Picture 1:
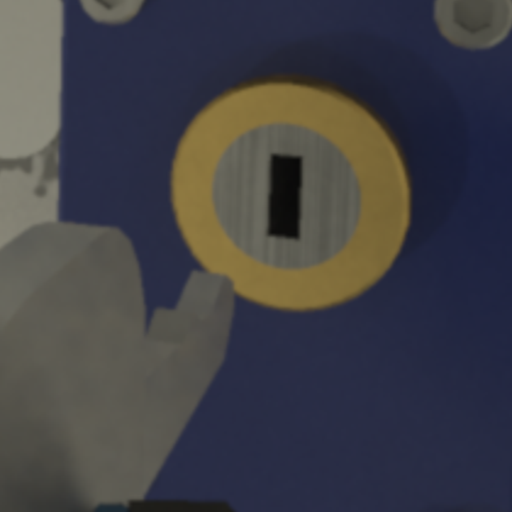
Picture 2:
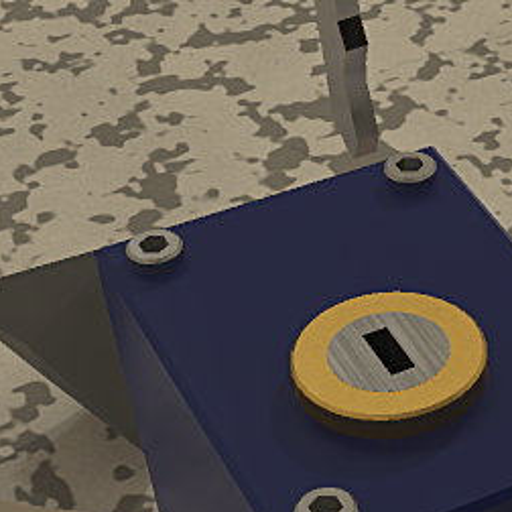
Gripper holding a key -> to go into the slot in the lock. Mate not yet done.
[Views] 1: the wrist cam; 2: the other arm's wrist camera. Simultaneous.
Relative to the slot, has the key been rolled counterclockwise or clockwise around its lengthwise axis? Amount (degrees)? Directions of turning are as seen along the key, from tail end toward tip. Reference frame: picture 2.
Counterclockwise, 1.0 degrees
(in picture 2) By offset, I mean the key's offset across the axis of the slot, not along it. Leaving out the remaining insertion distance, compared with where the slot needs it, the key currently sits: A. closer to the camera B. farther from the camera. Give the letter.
B
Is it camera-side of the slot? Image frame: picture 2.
No.
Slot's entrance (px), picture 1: (285, 196)
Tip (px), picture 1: (217, 294)
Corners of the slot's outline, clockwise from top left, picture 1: (270, 153), (303, 156), (299, 240), (267, 235)
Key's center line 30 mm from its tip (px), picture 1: (89, 477)
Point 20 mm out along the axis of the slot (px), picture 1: (233, 261)
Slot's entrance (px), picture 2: (388, 351)
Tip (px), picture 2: (361, 149)
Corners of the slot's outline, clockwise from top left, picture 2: (361, 335), (386, 327), (415, 367), (391, 375)
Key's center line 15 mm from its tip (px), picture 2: (340, 13)
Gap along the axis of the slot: 24.6 mm
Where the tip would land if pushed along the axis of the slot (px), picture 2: (385, 345)
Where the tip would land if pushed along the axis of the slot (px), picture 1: (283, 207)
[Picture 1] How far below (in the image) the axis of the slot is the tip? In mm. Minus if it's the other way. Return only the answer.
1.0
